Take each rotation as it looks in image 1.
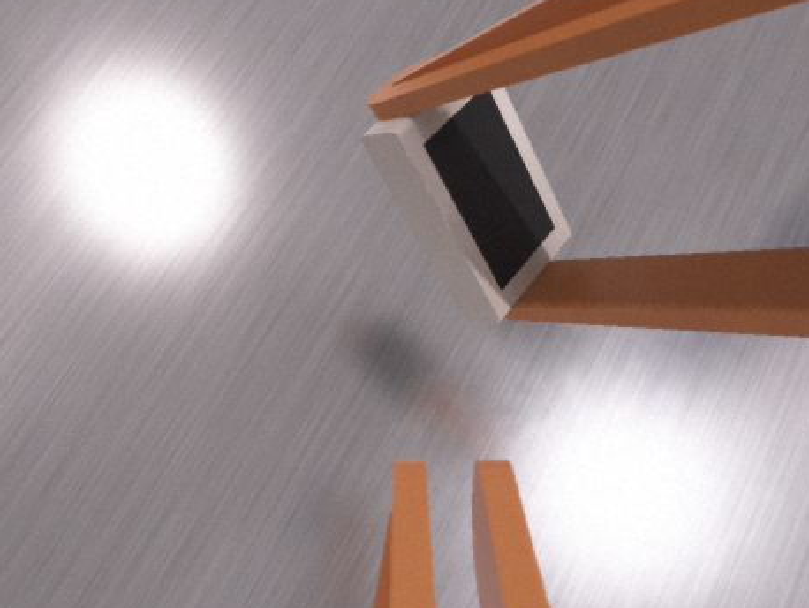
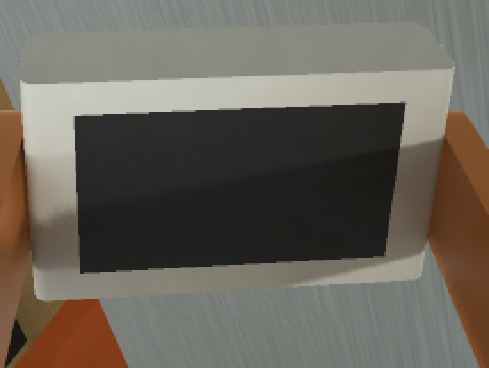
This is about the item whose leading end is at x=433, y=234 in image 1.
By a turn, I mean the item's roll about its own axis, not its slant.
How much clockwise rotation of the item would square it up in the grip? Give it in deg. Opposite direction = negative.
-4.8
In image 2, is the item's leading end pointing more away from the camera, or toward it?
Away
